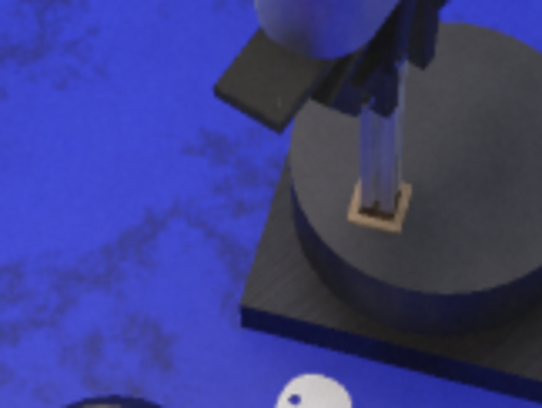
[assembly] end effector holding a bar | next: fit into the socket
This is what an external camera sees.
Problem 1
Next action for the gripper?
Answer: It's lined up and straight, so push it straight in.
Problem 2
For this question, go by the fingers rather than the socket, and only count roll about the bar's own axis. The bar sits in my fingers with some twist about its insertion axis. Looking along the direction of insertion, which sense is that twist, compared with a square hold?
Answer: Counterclockwise
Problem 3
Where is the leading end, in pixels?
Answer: (380,194)
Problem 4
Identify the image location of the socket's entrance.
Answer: (379,202)
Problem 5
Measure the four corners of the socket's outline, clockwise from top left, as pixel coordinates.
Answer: (366,181), (402,190), (393,222), (357,213)
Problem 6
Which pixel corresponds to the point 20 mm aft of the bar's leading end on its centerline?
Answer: (380,163)
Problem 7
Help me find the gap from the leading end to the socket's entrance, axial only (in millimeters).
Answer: 5.0 mm
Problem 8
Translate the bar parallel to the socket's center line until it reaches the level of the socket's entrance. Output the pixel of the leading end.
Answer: (379,202)
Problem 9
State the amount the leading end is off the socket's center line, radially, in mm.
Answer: 0.0 mm
